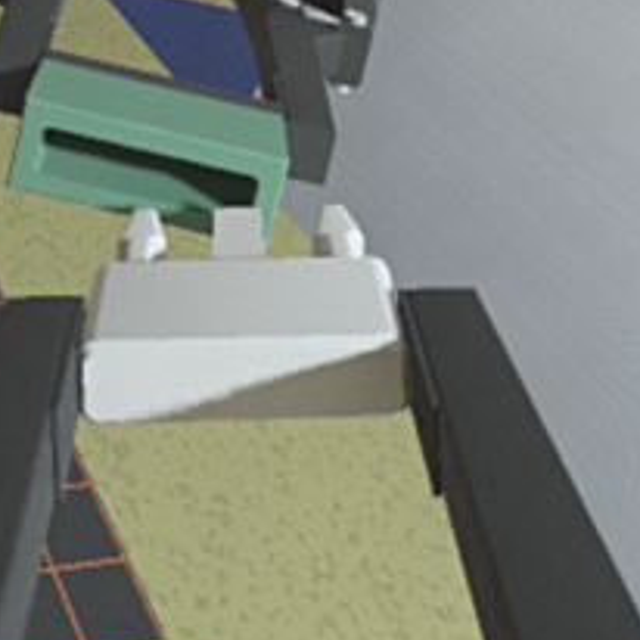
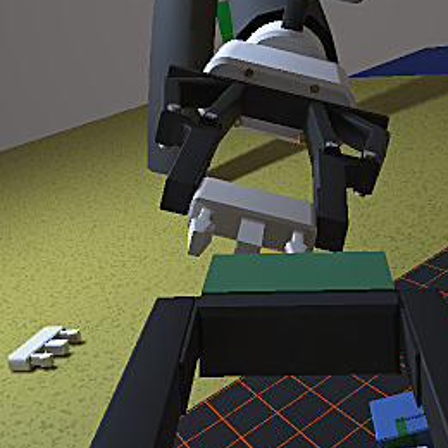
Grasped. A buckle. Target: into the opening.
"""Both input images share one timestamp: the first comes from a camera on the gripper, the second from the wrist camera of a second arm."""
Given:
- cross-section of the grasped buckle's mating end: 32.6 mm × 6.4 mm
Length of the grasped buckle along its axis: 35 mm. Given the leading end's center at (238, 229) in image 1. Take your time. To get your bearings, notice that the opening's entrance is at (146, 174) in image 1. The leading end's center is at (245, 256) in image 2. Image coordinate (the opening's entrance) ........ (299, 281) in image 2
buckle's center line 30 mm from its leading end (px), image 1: (242, 359)
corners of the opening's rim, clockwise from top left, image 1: (42, 124), (261, 177), (249, 224), (32, 171)
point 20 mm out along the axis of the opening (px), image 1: (136, 241)
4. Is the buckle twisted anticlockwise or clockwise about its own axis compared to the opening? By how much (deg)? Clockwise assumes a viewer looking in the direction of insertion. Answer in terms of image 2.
anticlockwise, 15°
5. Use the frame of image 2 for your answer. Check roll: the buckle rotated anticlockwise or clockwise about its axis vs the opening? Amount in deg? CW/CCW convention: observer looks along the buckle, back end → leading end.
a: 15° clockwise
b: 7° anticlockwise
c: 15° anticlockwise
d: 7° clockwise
c
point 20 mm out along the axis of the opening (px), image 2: (300, 243)
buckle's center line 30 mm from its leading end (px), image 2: (255, 209)
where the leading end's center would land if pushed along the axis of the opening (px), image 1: (237, 191)
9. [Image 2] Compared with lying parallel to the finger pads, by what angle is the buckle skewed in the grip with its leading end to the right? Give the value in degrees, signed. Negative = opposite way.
0
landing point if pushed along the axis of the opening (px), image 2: (241, 279)
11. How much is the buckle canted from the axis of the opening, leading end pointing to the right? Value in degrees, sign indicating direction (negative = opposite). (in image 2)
0
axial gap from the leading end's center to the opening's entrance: 12 mm
